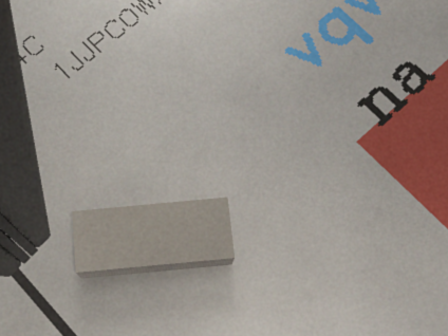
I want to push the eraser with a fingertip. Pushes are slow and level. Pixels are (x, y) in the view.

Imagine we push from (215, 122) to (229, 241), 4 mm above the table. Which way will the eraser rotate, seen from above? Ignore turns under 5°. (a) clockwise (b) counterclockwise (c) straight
a
